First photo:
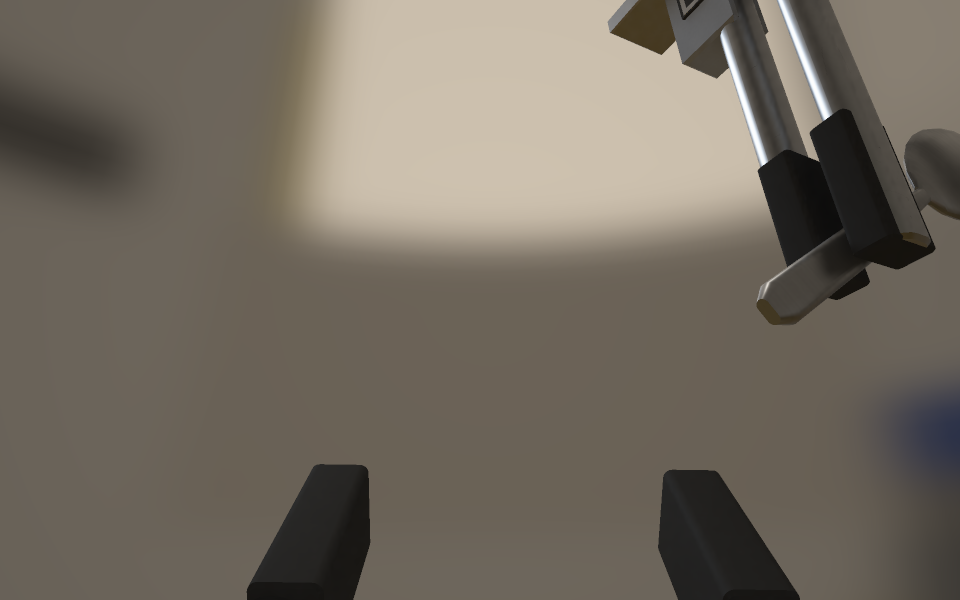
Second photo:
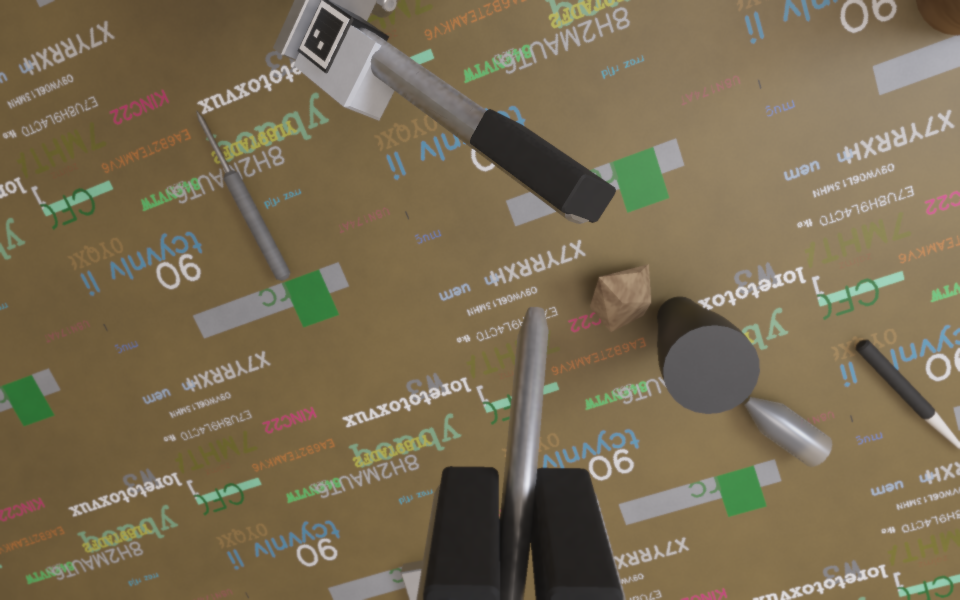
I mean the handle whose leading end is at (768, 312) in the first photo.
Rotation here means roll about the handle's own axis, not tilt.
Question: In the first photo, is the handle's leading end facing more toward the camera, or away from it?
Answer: toward

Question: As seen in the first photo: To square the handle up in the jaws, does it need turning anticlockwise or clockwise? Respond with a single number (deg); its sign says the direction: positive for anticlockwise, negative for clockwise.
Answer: -6

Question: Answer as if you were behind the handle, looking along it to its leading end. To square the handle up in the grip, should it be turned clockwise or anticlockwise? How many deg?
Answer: anticlockwise, 6°
